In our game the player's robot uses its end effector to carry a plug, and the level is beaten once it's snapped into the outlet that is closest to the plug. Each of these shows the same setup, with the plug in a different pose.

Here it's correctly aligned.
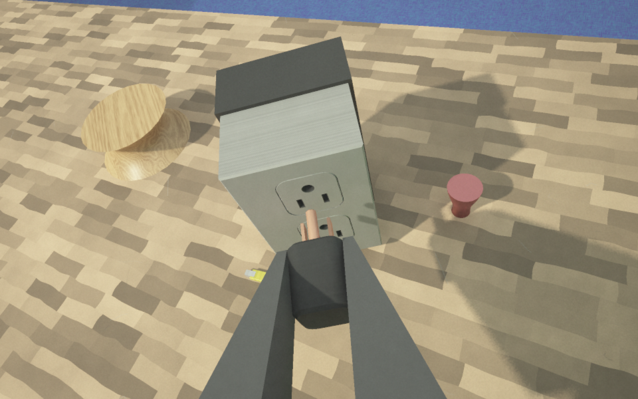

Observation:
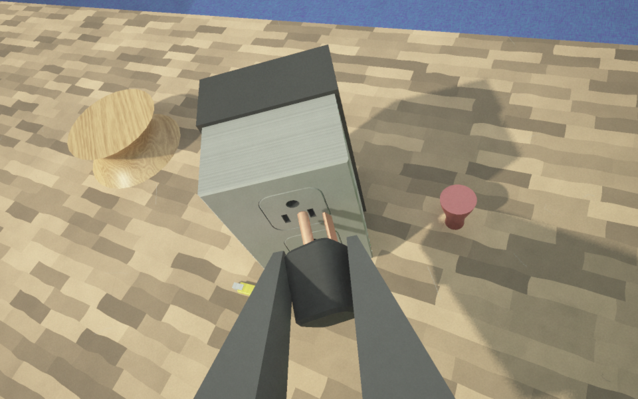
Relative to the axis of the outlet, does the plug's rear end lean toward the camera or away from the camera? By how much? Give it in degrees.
6° away
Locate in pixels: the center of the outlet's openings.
(296, 210)

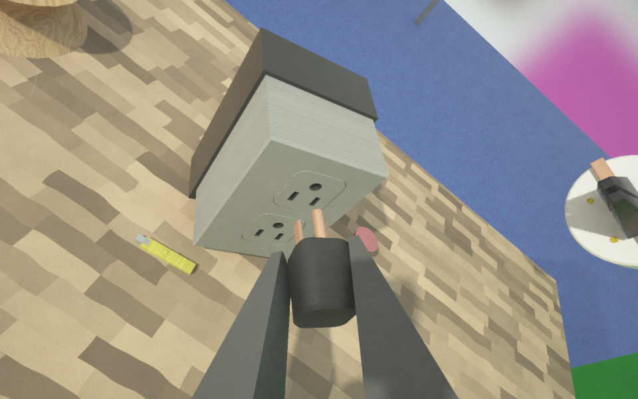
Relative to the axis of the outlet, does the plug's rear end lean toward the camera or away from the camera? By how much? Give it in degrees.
0°
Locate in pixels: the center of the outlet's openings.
(309, 193)

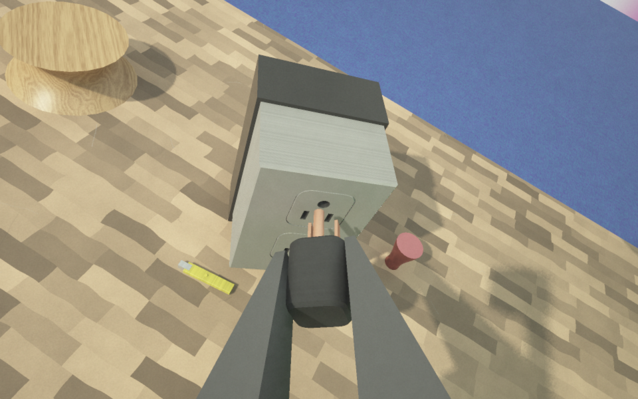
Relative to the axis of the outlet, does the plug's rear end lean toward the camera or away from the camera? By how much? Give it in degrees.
3° toward
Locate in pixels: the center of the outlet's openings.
(319, 211)
